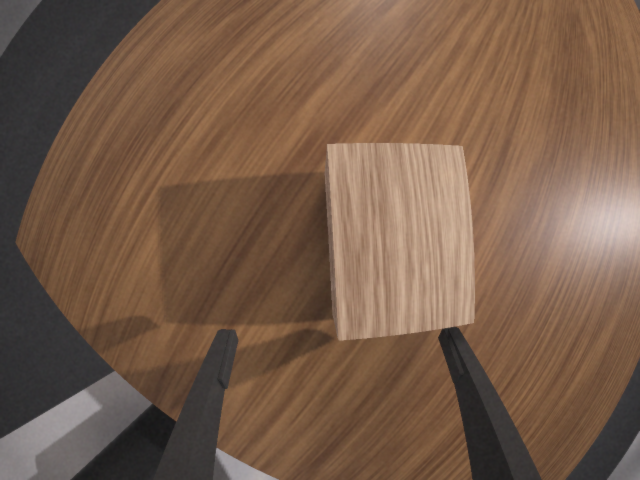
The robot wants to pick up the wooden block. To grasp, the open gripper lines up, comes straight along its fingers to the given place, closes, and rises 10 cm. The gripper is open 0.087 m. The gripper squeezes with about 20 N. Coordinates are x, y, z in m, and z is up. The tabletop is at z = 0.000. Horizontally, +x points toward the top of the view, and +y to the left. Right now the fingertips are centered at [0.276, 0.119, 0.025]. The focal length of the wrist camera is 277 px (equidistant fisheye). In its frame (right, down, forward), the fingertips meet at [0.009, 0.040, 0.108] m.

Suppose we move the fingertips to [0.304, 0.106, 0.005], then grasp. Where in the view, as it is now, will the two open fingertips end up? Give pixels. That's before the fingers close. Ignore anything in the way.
[273, 266] and [448, 266]

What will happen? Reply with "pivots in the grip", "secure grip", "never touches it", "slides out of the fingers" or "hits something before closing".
secure grip
